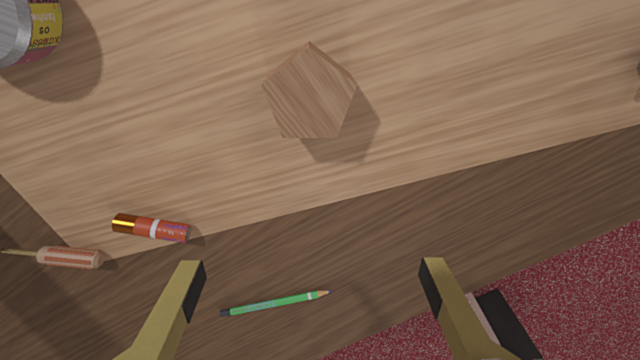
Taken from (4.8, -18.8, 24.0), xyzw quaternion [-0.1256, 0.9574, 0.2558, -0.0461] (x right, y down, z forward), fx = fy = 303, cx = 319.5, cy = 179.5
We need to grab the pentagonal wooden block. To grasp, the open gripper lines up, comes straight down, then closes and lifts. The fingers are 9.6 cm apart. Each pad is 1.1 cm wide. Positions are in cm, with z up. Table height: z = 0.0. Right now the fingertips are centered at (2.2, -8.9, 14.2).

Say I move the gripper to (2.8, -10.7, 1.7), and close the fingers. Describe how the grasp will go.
It's held firmly, and lifts cleanly.

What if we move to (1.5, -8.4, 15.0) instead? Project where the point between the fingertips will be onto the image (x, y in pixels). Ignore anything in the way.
(325, 292)

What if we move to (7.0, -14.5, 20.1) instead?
(116, 251)
